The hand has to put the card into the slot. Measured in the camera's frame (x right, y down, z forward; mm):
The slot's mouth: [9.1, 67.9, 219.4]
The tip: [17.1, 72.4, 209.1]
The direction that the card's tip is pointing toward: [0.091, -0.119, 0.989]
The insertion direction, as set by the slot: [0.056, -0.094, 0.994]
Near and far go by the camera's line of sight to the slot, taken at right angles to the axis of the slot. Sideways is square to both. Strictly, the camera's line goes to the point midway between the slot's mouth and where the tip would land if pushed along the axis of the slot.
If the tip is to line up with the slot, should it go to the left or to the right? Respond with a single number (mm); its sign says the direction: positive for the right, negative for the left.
-8.5
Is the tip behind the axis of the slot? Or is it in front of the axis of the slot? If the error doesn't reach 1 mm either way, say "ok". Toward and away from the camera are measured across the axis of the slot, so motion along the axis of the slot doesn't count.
behind
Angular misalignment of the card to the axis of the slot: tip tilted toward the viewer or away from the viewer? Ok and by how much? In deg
toward, 1°
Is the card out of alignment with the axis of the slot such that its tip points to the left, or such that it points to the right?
right
